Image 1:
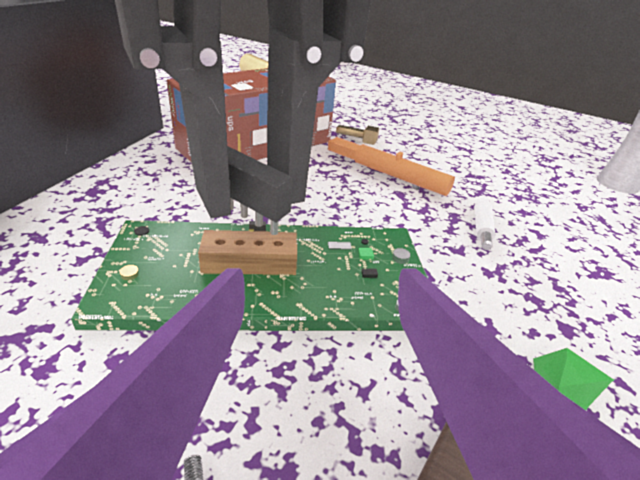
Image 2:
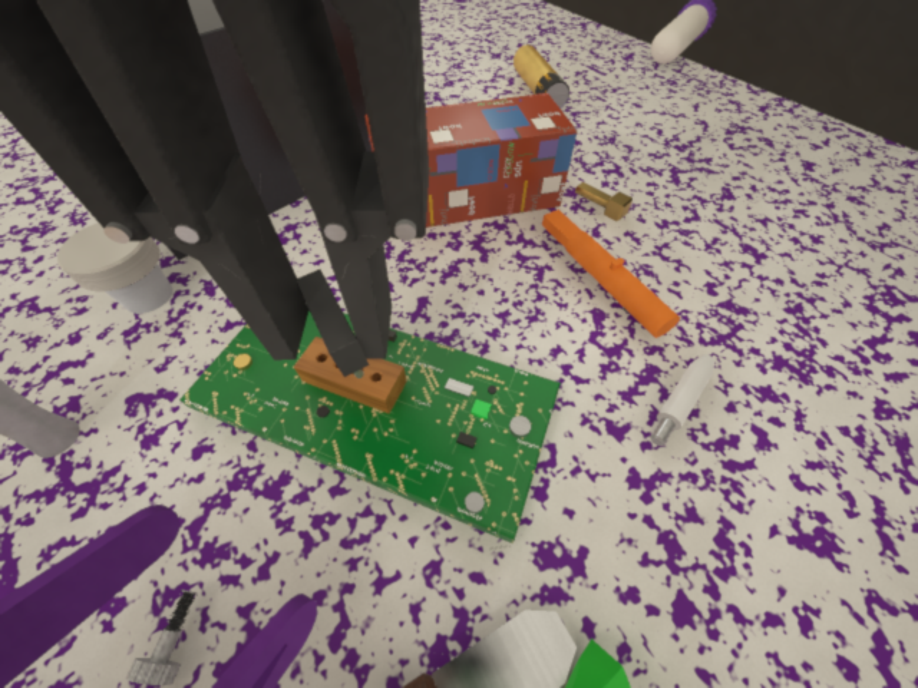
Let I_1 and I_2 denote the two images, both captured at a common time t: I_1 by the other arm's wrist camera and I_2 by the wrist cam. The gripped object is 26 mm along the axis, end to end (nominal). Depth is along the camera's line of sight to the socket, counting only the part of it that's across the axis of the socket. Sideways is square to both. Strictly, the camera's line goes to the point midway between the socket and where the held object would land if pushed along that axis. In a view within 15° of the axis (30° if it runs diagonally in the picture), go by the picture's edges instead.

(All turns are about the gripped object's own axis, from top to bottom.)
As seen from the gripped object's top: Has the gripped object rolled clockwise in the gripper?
no
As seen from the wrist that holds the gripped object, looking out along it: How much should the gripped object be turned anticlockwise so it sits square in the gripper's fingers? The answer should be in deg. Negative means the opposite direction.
-29
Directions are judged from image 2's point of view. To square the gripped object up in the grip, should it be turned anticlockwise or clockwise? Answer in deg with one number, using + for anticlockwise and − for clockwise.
-29
